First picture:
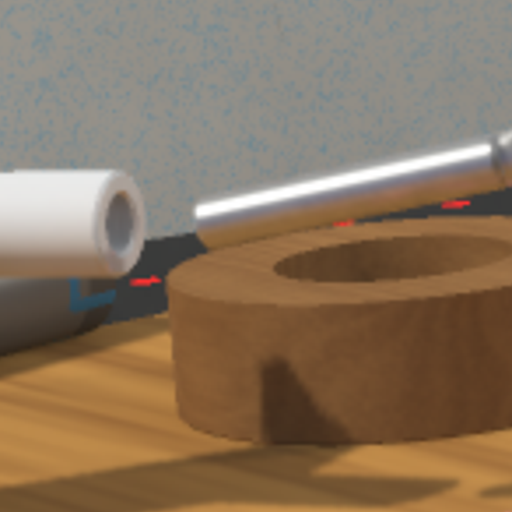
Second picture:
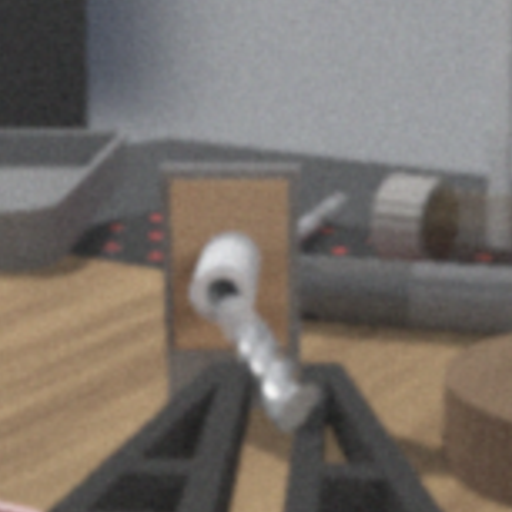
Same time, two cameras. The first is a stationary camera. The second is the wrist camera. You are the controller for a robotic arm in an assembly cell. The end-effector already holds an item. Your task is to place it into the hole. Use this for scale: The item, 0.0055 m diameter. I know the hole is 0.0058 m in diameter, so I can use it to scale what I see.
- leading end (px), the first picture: (202, 224)
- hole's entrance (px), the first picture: (122, 223)
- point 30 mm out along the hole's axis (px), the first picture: (387, 222)
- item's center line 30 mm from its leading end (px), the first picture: (479, 164)
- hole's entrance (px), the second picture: (222, 295)
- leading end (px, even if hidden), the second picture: (233, 312)
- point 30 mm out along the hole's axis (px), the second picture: (207, 354)
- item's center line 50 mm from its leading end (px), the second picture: (269, 367)
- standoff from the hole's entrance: 8 mm
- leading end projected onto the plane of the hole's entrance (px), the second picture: (236, 298)
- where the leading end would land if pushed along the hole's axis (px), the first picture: (133, 224)

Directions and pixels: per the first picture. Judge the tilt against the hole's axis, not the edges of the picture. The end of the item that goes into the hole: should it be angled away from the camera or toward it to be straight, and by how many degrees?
Away from the camera, 7°

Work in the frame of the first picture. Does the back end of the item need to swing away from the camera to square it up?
No

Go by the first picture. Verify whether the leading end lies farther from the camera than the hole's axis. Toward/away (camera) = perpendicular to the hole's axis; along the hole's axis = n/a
yes

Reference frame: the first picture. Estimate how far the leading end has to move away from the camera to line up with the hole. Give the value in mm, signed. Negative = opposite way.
-2

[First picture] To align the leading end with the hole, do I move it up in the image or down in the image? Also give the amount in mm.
0 mm

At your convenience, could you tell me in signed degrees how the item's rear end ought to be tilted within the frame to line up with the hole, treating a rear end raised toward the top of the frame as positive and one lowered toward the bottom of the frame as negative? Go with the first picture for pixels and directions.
-11°

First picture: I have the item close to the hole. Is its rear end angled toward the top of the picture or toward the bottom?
Top
